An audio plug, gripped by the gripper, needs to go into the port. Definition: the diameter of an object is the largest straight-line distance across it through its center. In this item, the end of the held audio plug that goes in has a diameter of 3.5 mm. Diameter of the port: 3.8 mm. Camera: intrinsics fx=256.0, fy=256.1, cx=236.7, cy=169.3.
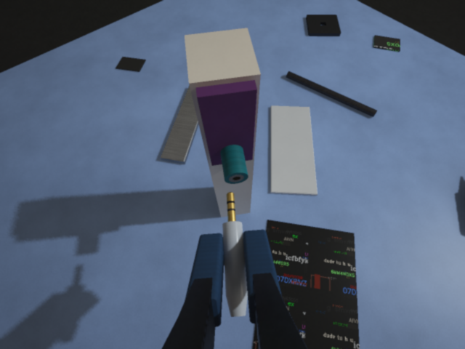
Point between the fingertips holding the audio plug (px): (233, 243)
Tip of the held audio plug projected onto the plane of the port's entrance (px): (228, 179)
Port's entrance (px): (236, 178)
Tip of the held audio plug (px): (230, 193)
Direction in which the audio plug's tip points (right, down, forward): [-0.07, -0.89, 0.45]
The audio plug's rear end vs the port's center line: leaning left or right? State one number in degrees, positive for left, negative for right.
5
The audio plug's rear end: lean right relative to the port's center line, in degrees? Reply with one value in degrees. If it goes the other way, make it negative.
-5
